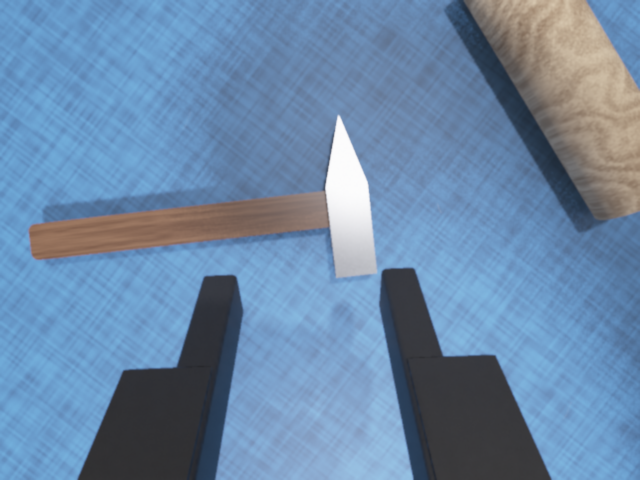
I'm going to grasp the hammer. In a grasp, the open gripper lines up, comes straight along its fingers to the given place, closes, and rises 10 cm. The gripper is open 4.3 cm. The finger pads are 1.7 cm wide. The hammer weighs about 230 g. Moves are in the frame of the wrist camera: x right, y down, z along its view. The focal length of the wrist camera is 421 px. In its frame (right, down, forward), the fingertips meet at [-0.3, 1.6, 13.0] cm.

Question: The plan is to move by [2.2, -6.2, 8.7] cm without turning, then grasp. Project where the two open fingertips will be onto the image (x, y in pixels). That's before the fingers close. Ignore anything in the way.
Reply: [315, 151] and [398, 148]

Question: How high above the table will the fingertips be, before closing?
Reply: 1.1 cm

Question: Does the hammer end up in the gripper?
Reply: Yes
